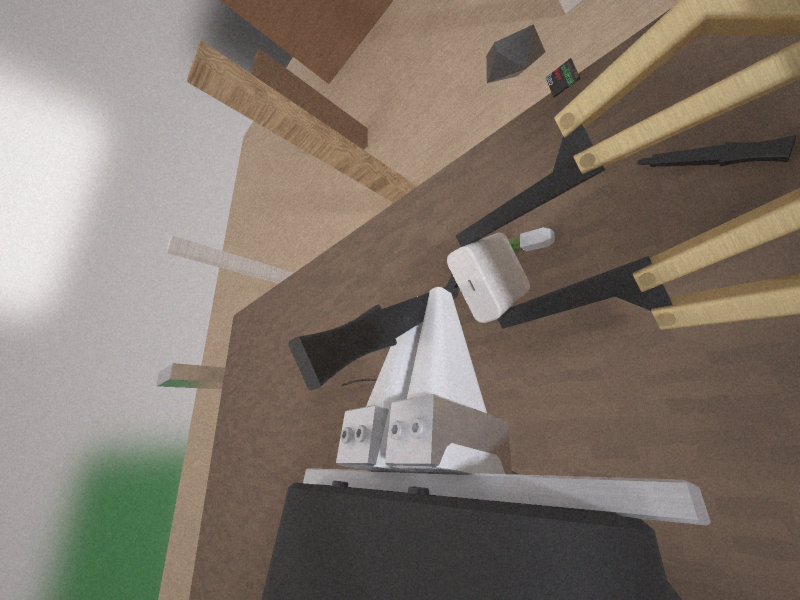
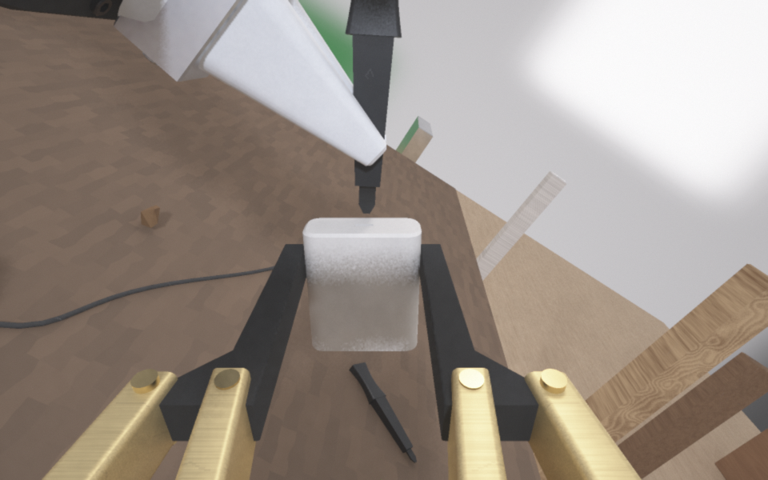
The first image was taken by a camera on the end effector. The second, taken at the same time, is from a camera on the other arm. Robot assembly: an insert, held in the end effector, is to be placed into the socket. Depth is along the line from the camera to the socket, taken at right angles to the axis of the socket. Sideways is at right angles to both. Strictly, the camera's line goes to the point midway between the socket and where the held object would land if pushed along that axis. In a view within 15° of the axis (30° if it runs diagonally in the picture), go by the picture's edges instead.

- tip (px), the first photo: x=457, y=290
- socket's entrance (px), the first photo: x=471, y=285
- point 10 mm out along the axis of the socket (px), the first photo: x=460, y=292
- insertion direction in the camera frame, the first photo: [0.60, -0.30, 0.74]
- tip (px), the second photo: x=366, y=213
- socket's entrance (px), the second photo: x=364, y=225
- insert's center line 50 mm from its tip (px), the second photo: x=373, y=33
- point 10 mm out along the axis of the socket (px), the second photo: x=363, y=192
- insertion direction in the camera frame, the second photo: [0.00, 0.91, 0.41]
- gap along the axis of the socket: 1 mm
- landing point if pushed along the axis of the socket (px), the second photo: x=366, y=216
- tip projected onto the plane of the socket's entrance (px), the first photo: x=458, y=290
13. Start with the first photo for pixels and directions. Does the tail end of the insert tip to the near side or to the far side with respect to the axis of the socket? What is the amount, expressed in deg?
far side, 1°
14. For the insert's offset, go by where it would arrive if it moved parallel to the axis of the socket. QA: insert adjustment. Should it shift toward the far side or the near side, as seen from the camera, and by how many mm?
Near side, 7 mm
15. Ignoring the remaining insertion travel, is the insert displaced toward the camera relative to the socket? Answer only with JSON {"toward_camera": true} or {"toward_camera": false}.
{"toward_camera": false}
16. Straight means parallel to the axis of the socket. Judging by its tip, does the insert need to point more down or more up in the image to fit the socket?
up
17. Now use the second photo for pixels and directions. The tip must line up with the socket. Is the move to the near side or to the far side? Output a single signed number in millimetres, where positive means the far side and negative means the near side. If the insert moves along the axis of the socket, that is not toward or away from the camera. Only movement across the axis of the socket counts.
-7
